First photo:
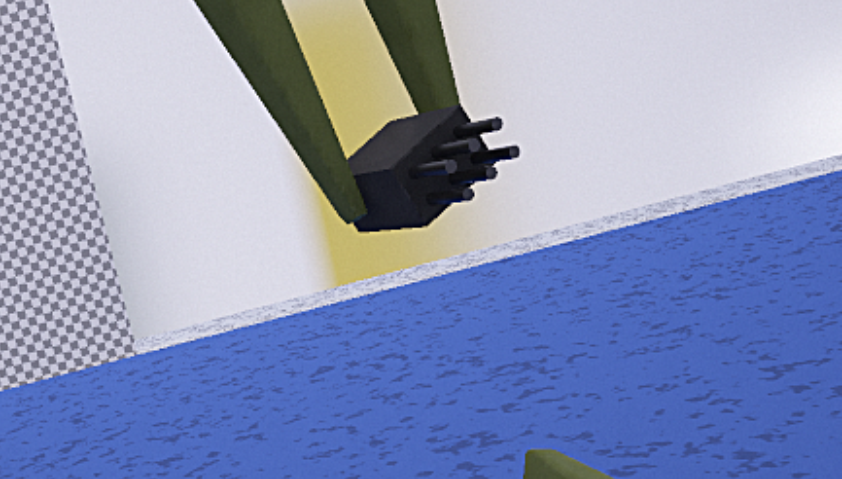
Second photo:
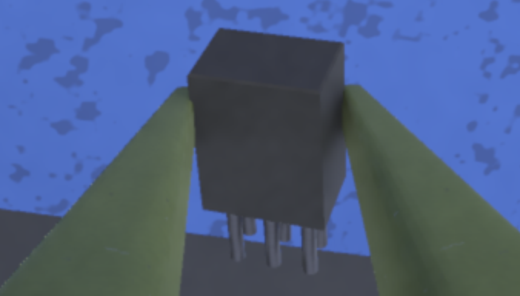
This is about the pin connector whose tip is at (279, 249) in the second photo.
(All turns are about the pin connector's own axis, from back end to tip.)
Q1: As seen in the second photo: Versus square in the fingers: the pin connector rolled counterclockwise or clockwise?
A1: Clockwise
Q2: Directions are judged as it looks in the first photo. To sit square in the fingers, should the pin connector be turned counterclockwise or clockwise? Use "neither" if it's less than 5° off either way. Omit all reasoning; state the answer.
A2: Clockwise
